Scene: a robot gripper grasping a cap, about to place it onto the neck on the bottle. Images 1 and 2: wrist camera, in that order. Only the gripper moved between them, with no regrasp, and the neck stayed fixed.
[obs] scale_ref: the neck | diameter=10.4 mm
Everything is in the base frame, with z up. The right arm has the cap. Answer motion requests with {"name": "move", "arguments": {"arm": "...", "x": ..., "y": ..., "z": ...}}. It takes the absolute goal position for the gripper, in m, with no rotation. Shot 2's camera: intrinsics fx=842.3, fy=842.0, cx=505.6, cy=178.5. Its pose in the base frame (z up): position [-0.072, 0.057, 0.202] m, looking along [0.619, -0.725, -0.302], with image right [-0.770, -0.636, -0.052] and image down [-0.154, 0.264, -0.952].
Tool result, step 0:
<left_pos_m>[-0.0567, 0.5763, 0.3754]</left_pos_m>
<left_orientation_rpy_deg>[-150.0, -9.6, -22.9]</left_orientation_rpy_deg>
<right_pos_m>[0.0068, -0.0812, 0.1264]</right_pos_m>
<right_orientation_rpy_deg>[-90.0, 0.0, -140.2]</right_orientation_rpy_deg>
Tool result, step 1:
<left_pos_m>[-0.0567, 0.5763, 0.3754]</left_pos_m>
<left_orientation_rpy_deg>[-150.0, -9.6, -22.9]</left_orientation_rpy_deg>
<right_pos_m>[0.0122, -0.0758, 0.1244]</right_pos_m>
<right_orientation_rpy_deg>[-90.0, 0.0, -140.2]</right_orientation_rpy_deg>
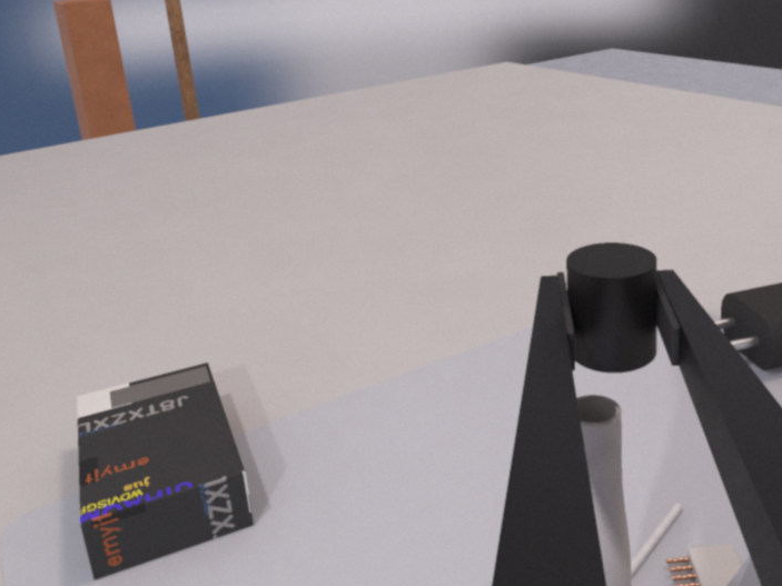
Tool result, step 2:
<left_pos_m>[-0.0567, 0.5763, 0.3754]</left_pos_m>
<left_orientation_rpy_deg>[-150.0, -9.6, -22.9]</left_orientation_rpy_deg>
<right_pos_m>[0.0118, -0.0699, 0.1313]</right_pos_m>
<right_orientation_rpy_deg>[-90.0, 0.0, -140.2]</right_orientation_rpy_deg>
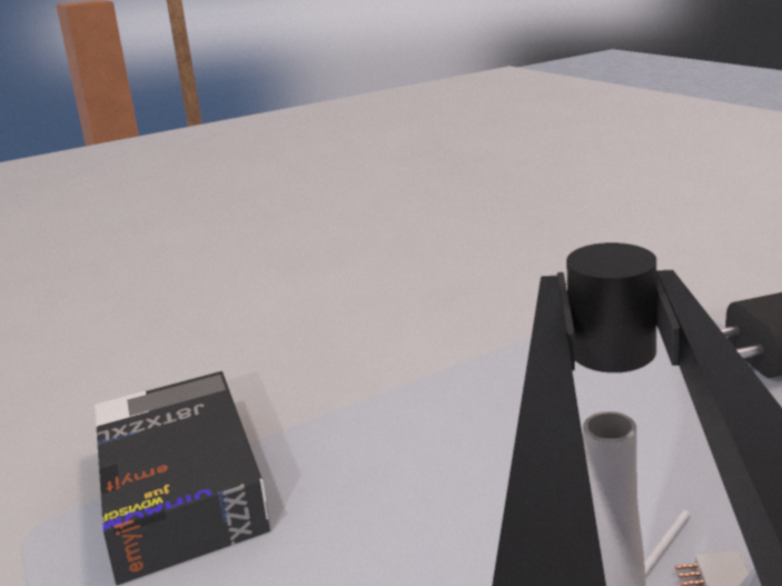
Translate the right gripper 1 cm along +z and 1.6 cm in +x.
{"name": "move", "arguments": {"arm": "right", "x": 0.0278, "y": -0.0699, "z": 0.1413}}
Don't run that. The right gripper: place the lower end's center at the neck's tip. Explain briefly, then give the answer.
Now at [0.0118, -0.0699, 0.1313]
Move by [0.0006, 0.0005, -0.0162]
x: 0.0118 + 0.0006 = 0.0124
y: -0.0699 + 0.0005 = -0.0694
z: 0.1313 - 0.0162 = 0.1151
Answer: {"name": "move", "arguments": {"arm": "right", "x": 0.0124, "y": -0.0694, "z": 0.1151}}
